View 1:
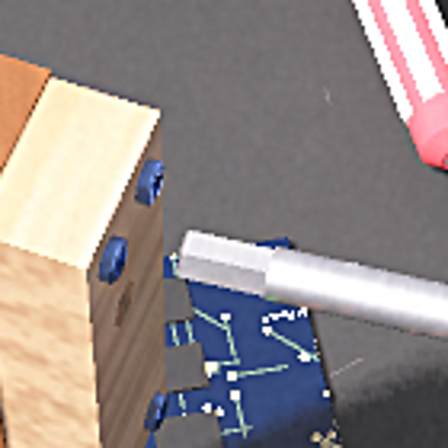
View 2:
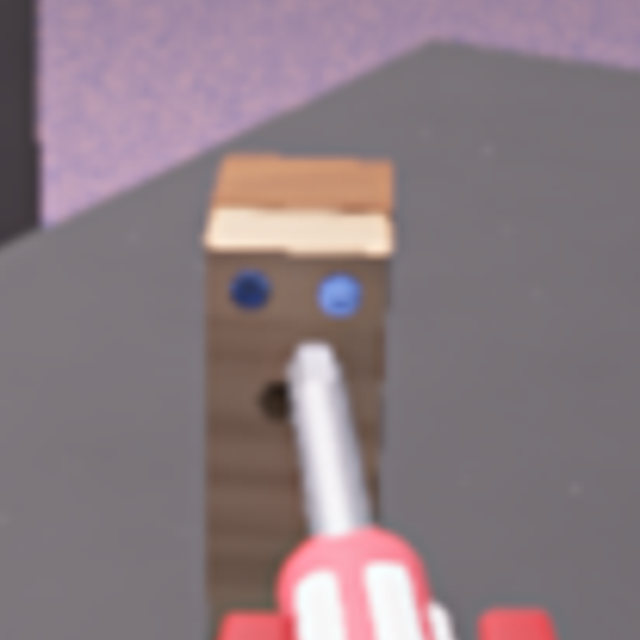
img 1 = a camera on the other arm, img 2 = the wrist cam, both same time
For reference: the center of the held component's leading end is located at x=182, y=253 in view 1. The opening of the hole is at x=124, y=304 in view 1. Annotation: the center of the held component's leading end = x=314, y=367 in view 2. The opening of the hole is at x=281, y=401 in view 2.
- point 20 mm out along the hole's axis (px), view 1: x=289, y=358
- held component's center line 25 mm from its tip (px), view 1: x=402, y=302
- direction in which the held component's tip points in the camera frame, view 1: [-0.97, -0.23, 0.08]
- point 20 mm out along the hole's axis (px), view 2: x=271, y=478
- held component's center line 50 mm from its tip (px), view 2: x=353, y=589
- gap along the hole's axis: 6 mm
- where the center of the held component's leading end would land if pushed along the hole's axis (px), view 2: x=316, y=348
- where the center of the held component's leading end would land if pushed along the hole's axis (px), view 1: x=136, y=238

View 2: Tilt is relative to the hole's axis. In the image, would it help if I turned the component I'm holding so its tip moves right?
Yes

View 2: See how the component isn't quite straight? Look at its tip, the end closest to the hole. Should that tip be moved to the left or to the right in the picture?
Right

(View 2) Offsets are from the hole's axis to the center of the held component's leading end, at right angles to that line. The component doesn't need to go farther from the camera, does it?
Yes, it does.

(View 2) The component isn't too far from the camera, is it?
No, it isn't.

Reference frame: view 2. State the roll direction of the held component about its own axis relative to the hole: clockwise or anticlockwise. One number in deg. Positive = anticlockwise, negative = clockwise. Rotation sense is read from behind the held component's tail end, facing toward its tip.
2.5

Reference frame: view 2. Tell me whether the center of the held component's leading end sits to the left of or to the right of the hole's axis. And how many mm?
right, 4 mm

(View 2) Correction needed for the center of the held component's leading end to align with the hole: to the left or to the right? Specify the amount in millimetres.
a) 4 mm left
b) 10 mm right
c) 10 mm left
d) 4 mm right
a

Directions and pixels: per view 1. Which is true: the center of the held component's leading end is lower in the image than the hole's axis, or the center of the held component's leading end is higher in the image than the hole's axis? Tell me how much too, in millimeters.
higher, 7 mm

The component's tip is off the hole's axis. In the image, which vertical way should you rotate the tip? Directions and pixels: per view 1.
Up

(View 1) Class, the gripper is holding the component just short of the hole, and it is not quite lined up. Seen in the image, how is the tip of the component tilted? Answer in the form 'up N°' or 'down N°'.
down 5.3°
